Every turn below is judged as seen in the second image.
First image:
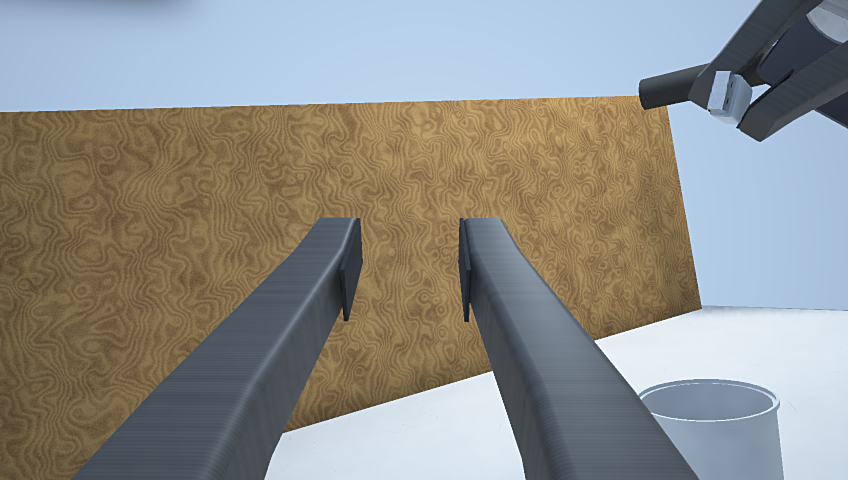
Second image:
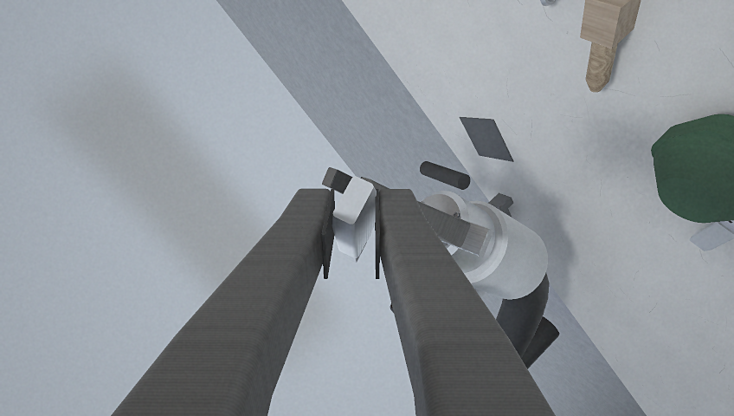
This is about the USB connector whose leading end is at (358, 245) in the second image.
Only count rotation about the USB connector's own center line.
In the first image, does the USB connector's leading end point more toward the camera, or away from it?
Toward

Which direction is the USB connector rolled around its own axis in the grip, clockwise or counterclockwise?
Clockwise
